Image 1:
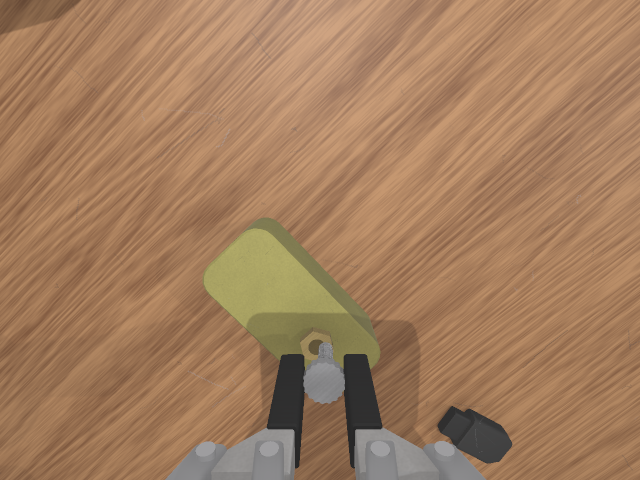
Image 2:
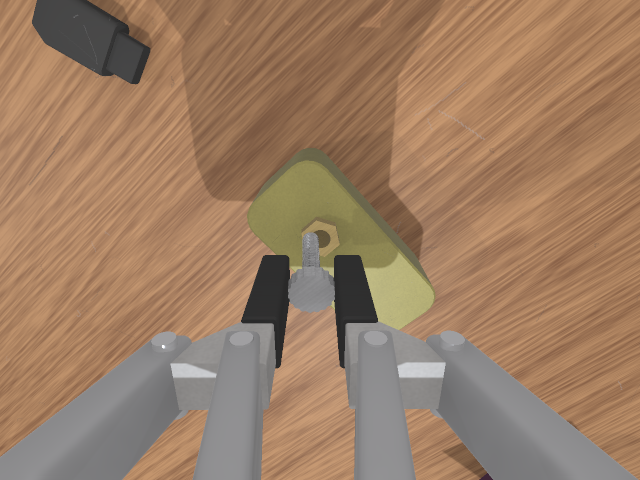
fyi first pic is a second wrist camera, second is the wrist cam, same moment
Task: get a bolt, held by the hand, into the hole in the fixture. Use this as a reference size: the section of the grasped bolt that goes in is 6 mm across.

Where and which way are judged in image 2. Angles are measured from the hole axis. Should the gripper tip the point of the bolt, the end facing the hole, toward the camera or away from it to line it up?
Away from it
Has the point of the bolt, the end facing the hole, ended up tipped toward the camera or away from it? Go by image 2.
Toward the camera
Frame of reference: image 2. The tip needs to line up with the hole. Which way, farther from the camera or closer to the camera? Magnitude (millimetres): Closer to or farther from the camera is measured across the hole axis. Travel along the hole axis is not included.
0 mm
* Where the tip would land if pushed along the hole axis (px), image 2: (310, 238)
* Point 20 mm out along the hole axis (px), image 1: (317, 374)
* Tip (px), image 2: (310, 238)
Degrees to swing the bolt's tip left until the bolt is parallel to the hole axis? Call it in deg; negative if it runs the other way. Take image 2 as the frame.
-3
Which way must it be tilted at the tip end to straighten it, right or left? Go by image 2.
right
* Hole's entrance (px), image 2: (320, 239)
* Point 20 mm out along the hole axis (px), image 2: (320, 263)
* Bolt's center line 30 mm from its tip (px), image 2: (311, 291)
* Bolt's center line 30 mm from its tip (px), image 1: (324, 380)
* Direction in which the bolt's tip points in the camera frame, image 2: [-0.03, -0.53, 0.85]
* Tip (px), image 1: (325, 348)
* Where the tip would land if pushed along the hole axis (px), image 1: (325, 348)
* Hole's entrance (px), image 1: (317, 347)
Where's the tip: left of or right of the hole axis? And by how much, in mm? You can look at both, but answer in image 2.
Left, 4 mm
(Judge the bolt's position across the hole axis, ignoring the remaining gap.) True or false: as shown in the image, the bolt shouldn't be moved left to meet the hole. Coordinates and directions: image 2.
True
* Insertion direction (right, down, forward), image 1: [-0.01, -0.21, 0.98]
